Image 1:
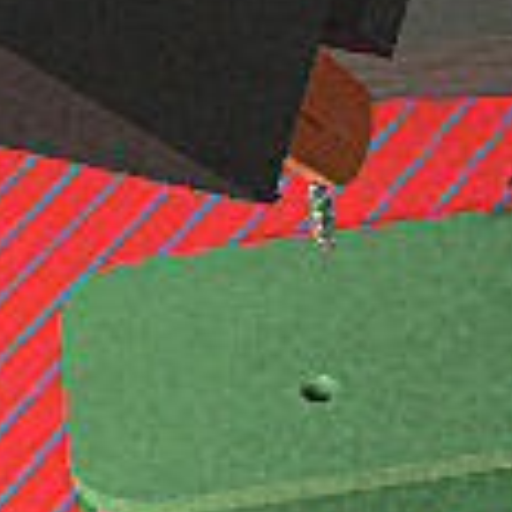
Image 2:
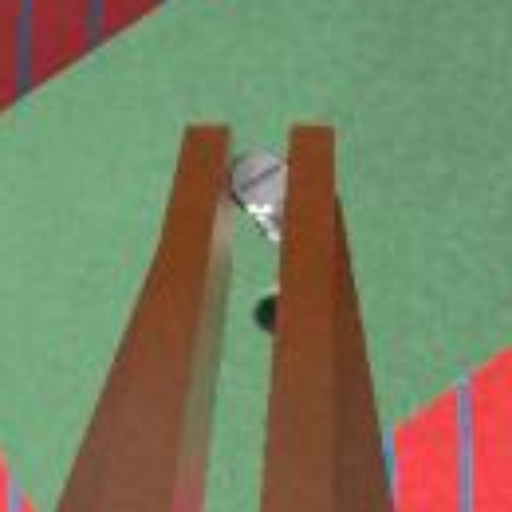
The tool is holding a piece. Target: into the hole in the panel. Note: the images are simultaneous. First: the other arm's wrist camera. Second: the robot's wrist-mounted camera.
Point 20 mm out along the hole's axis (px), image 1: (305, 268)
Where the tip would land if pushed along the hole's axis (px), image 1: (337, 365)
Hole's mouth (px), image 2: (276, 310)
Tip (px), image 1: (324, 243)
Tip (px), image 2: (271, 226)

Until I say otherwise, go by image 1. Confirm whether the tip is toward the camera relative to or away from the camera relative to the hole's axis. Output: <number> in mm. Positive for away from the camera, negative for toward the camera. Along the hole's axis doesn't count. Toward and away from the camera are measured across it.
4.7

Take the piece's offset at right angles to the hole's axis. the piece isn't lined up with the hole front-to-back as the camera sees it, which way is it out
back, away from the camera

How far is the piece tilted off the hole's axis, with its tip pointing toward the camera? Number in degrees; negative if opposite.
1.4

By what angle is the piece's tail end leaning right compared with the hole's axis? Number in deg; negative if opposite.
-0.6
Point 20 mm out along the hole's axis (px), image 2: (271, 281)
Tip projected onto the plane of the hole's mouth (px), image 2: (275, 261)
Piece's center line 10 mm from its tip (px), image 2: (265, 203)

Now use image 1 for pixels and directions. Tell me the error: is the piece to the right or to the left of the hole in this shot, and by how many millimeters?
To the right, 2.8 millimeters
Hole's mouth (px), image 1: (319, 388)
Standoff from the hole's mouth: 20.4 mm
